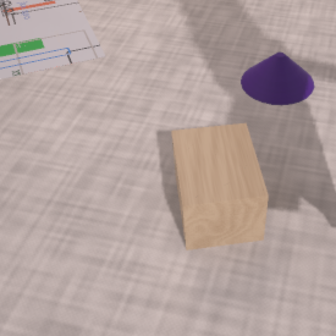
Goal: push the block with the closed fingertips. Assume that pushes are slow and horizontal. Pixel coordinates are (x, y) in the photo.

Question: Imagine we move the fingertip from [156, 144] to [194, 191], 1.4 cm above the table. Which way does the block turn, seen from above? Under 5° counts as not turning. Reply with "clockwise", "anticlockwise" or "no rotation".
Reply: anticlockwise
